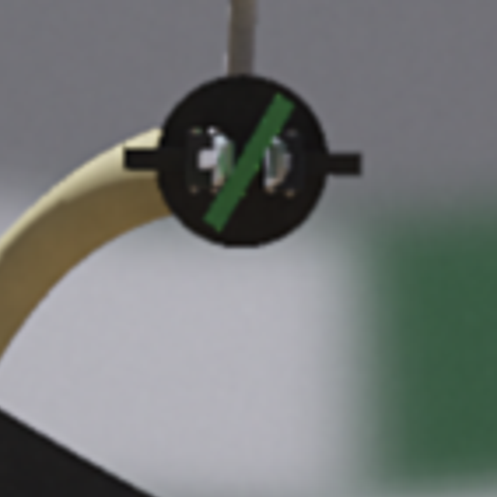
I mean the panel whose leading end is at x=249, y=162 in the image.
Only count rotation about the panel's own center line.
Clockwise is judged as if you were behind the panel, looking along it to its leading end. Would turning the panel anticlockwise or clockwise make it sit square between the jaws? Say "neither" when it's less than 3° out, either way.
clockwise
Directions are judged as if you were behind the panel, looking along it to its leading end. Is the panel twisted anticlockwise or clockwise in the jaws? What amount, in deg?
29° anticlockwise
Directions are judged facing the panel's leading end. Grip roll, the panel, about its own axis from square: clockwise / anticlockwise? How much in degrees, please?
29° clockwise
